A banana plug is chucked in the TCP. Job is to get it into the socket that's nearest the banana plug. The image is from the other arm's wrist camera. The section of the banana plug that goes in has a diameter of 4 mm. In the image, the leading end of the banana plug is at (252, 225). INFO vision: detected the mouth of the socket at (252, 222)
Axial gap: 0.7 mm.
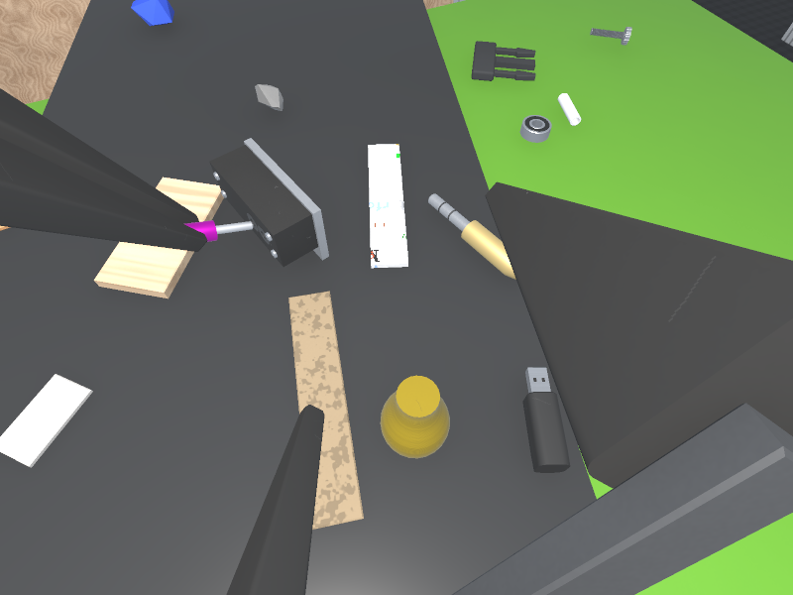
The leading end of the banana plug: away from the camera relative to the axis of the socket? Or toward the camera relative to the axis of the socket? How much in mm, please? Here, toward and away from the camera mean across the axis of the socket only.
Can't tell exactly from this view: probably between 8.0 mm toward and 3.0 mm away. A closer look or another angle would help.

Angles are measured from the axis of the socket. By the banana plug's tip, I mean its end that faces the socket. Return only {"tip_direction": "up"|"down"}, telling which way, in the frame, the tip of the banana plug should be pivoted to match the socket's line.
{"tip_direction": "up"}

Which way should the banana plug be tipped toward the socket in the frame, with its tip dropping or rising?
rising

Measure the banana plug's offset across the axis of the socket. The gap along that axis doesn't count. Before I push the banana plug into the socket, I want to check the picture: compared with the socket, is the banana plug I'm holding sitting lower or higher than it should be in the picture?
lower

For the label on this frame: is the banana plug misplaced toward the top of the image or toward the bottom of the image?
Bottom

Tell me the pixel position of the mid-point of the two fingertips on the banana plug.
(199, 233)

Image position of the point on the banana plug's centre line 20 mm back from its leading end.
(210, 231)

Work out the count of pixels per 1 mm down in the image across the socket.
2.1

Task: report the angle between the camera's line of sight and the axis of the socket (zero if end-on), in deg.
79°

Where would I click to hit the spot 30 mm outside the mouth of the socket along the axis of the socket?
(195, 252)

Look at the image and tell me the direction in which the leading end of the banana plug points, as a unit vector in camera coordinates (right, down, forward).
[0.84, -0.21, 0.49]

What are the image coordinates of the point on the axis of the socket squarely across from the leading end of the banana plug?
(251, 223)

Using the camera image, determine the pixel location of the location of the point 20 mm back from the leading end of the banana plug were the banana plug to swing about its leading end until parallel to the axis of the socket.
(215, 244)

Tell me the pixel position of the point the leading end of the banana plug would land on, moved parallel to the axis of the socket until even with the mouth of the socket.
(253, 224)

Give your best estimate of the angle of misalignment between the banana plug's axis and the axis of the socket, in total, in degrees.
20°
